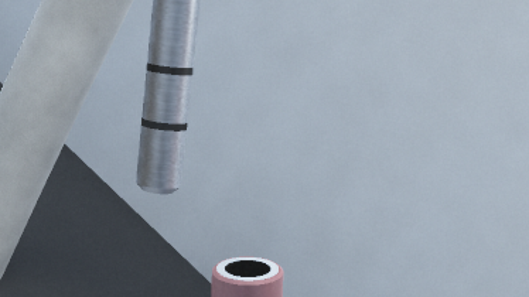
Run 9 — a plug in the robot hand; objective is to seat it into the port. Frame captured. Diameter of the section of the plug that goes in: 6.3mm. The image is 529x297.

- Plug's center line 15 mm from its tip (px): [168, 83]
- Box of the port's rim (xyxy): [224, 260, 270, 277]

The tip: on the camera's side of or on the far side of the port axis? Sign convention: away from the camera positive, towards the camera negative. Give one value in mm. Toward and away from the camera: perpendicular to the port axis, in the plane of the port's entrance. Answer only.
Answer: 1

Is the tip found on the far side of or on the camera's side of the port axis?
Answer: Far side

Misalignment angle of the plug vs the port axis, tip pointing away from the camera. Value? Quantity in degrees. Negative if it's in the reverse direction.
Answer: -7
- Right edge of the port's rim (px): [270, 268]

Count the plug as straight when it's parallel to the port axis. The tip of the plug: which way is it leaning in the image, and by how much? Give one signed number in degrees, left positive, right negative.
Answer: 6°

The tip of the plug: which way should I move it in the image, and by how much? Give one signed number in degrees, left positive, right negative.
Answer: -6°
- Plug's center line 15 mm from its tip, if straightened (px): [155, 84]
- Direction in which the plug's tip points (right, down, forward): [-0.11, 0.95, 0.31]
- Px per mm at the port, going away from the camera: 2.6
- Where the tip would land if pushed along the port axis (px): [158, 266]

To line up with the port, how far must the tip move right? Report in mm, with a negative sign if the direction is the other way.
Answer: 13

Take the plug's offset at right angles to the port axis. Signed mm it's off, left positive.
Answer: 13 mm
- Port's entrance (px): [247, 268]
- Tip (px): [157, 190]
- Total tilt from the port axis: 9°
